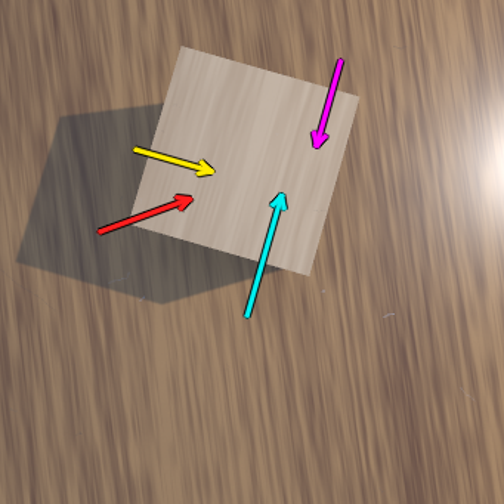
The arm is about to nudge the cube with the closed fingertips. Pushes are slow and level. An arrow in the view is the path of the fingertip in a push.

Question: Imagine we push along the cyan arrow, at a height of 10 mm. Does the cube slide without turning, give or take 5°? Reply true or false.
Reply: false
